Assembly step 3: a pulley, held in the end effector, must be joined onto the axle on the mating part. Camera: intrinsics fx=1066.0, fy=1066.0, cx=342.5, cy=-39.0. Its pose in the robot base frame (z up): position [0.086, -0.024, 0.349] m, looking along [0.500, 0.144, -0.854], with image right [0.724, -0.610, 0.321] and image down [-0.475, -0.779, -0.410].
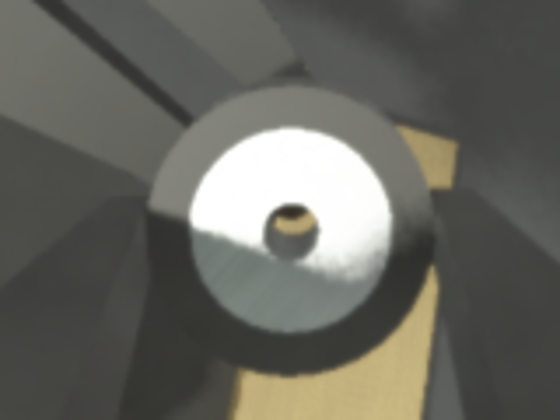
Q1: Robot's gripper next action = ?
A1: Move the pulley 0.6 mm toward the top of the picture. Then push it straight on.
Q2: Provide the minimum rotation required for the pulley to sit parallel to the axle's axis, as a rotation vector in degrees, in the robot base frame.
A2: [0, 0, 0]
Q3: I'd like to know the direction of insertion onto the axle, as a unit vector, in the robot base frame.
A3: [0.47, 0.15, -0.87]
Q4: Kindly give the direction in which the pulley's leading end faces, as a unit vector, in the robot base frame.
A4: [0.47, 0.14, -0.87]
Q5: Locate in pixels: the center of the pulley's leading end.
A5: [293, 206]
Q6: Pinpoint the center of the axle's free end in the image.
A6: [290, 201]
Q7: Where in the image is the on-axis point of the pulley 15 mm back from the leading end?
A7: [291, 226]
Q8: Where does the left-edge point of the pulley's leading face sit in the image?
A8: [163, 207]
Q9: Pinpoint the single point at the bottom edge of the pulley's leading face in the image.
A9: [293, 337]
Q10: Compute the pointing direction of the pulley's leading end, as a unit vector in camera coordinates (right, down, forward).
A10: [-0.03, 0.02, 1.00]
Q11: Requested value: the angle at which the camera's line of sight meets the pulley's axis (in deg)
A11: 11.6 degrees
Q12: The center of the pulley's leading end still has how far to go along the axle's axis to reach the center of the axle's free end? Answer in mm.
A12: Unclear from nearly end-on: probably 0 to 14 mm. A side view would settle it.
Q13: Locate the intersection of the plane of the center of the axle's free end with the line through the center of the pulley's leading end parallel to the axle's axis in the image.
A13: [293, 204]
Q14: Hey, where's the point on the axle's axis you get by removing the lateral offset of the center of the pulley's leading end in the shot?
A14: [290, 202]
